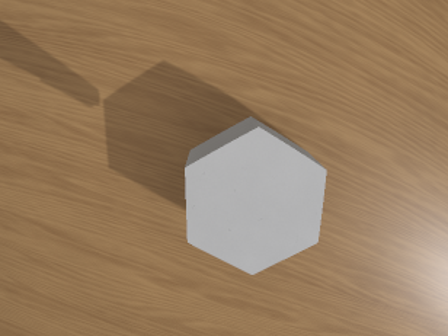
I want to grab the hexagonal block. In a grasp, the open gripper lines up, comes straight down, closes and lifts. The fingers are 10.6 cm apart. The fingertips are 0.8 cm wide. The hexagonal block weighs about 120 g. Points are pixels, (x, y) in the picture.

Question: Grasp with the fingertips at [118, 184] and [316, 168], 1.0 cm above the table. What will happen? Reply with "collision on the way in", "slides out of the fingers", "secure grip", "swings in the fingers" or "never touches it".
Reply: secure grip
